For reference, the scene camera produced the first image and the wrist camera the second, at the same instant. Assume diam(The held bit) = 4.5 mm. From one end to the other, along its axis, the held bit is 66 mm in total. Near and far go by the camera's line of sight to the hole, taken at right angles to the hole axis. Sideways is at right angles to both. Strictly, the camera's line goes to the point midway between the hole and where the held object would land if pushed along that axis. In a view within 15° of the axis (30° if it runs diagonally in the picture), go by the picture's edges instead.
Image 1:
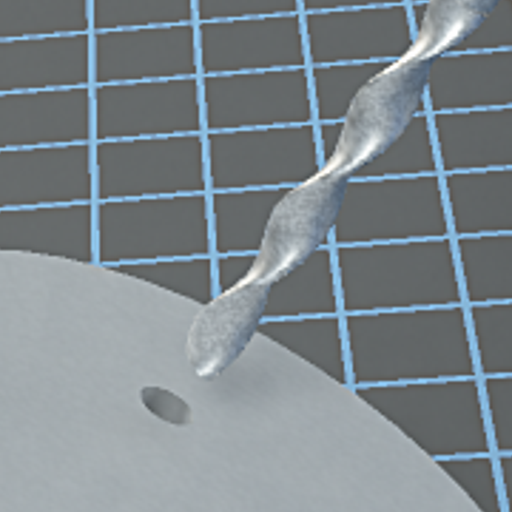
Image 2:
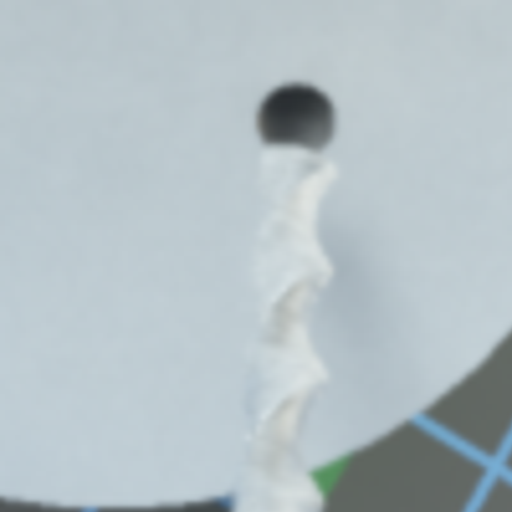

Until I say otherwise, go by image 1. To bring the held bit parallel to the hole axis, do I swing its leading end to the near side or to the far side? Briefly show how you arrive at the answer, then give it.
Leading end at (198, 362)
30 mm back along its center line: (412, 67)
If it were straight, that would be at (381, 54)
The difference has a component of 5.7 px to the far side
At about 4.85 px/mm, that's 5.7 / 4.85 = 1.2 mm
Its rear end leans asin(1.2 / 30) = 2° that way, so its leading end points to the near side
=> far side
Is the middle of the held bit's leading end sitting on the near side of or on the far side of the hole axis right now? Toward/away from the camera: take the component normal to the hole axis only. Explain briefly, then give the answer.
Image 1: leading end at (198, 362), hole at (167, 405)
Image 2: leading end at (299, 163), hole at (296, 121)
Let g be the gap along the axis, d the offset away from image 1's camera, and s the offset to the right in image 1
s ≈ 0.4 mm
In image 1 it looks 4.2 mm out along the axis: 0.88 g + 0.47 d = 4.2
In image 2 it looks 0.1 mm across the axis (right is positive): 0.59 d - 0.81 s = 0.1
Solving: g = 4.4 mm, d = 0.7 mm
=> far side
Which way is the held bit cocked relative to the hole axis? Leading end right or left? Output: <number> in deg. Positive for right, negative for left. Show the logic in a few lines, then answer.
Leading end at (198, 362)
30 mm back along its center line: (412, 67)
If it were straight, that would be at (381, 54)
The difference has a component of 33.4 px right
At about 13.67 px/mm, that's 33.4 / 13.67 = 2.4 mm
Its rear end leans asin(2.4 / 30) = 5° that way, so its leading end points left
=> -5
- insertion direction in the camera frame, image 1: [-0.39, 0.82, 0.43]
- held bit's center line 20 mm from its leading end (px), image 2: (288, 344)
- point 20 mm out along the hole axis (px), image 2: (300, 267)
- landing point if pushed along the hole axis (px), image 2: (298, 133)
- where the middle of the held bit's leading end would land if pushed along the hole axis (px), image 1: (173, 405)
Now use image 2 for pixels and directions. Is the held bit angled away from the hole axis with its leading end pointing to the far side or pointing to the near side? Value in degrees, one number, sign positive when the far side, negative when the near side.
-5
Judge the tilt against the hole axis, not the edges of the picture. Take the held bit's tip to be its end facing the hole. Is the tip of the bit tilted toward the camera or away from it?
toward
